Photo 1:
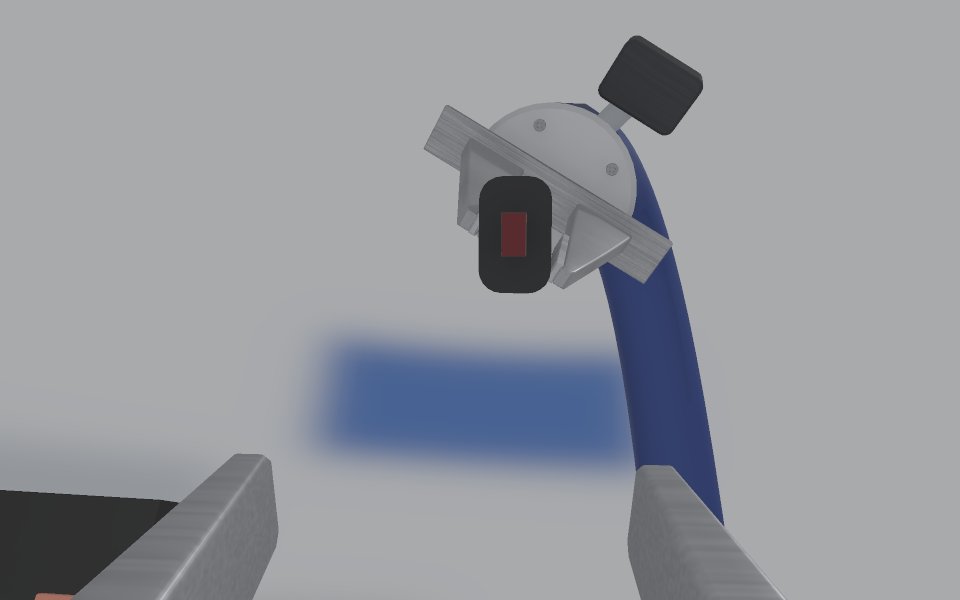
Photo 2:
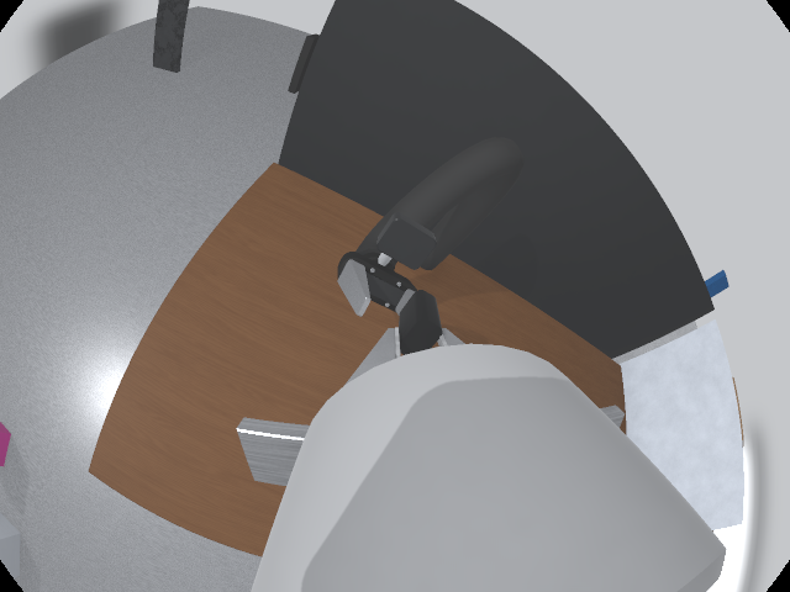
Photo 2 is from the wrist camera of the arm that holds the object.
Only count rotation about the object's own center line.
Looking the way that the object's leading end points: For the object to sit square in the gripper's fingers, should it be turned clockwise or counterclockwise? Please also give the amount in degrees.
Counterclockwise, 31°
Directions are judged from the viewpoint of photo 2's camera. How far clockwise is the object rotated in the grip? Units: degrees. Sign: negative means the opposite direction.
31
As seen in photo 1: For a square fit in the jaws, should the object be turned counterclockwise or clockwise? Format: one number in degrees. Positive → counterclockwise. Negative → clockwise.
-31
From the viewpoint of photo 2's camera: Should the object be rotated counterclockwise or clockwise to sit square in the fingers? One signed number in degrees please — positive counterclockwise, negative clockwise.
31
